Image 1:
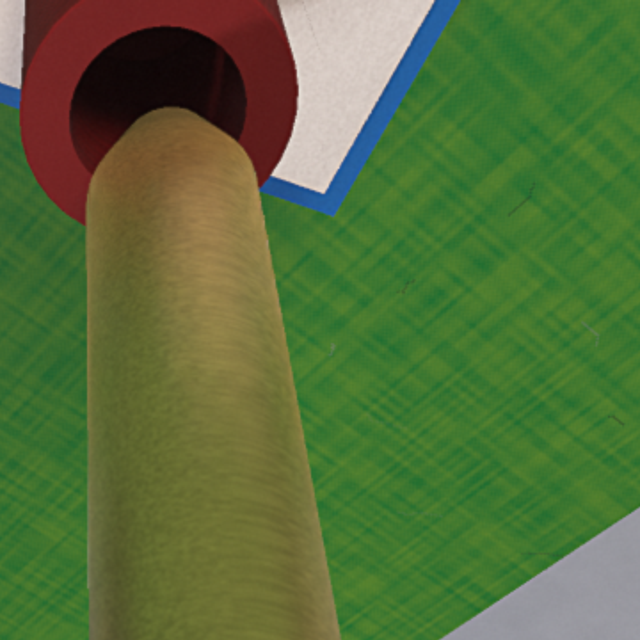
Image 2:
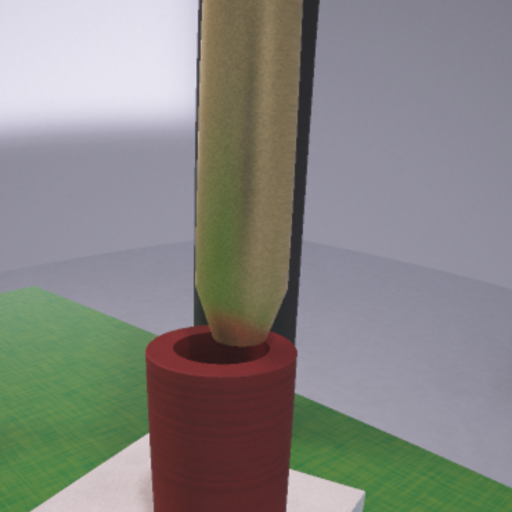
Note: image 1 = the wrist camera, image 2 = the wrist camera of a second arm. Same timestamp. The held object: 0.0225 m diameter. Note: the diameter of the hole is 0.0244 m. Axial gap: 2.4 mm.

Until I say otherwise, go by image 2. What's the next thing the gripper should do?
Shift the held object 4.5 mm left and 0.8 mm toward the camera. Then guide it straight in.
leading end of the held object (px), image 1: [167, 153]
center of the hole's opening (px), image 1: [157, 116]
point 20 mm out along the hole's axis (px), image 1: [164, 185]
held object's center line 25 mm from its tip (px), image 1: [175, 248]
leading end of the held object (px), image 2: [239, 337]
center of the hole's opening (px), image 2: [221, 346]
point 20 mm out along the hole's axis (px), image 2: [222, 268]
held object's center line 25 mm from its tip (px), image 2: [243, 238]
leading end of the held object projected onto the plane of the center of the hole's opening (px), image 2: [239, 346]
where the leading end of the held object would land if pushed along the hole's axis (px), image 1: [166, 146]
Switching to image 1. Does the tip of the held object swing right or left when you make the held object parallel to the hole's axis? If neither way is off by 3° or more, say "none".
none
